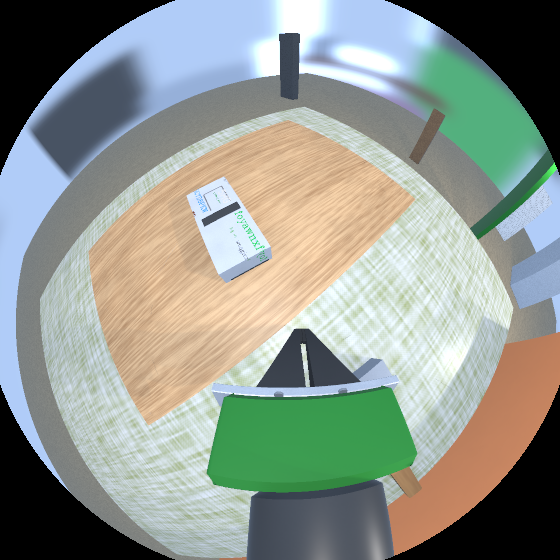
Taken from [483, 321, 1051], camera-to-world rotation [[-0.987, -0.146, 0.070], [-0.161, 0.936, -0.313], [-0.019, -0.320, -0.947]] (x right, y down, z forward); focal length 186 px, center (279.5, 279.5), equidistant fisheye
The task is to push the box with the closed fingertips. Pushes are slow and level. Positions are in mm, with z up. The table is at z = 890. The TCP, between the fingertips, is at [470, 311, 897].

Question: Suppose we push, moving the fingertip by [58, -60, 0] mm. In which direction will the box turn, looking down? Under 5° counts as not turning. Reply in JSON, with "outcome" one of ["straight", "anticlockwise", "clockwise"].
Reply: {"outcome": "straight"}
